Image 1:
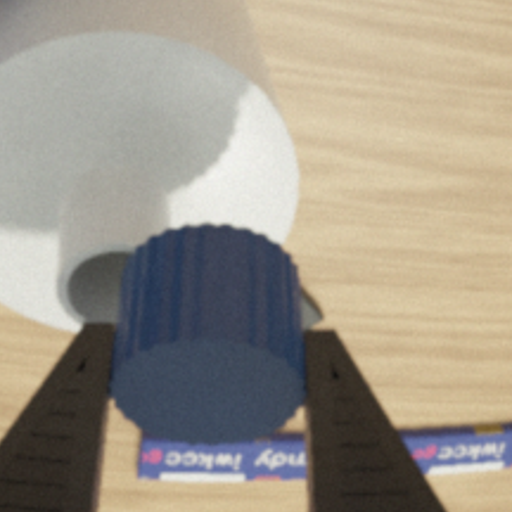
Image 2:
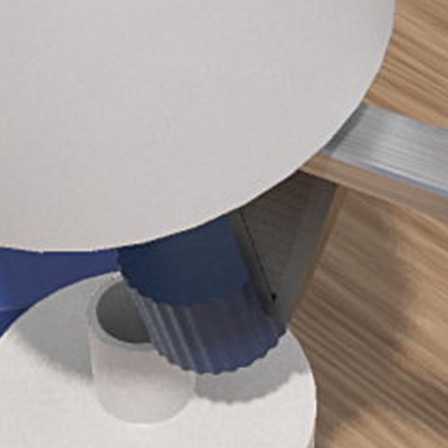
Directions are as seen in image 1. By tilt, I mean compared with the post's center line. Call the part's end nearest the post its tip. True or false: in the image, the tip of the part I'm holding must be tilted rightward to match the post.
False
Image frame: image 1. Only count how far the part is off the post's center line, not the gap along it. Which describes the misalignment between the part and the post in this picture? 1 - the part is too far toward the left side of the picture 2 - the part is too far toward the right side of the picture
2
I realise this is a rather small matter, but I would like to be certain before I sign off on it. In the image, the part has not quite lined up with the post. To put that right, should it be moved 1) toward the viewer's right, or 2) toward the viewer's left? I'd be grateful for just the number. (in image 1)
2
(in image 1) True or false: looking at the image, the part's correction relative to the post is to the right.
False
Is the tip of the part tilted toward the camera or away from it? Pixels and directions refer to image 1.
toward
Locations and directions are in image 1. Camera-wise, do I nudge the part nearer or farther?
farther
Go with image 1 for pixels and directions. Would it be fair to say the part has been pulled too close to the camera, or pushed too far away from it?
pulled
